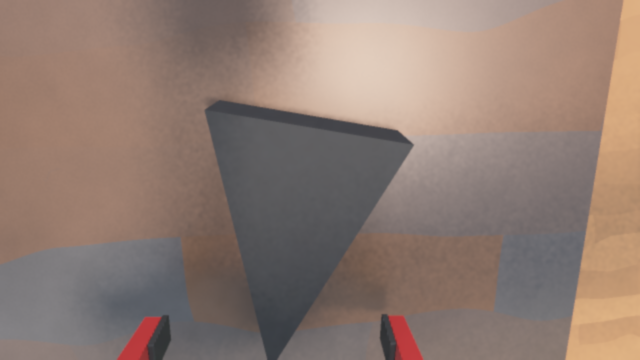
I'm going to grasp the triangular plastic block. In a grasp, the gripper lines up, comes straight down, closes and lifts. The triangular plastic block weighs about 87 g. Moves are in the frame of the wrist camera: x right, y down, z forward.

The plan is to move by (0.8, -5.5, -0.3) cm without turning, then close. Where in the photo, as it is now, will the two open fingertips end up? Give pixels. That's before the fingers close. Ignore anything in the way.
(187, 192) and (400, 193)

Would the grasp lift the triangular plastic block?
Yes.

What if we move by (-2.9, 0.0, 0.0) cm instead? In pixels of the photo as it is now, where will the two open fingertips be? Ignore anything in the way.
(98, 327) and (310, 325)

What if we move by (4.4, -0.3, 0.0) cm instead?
(279, 319) and (487, 318)
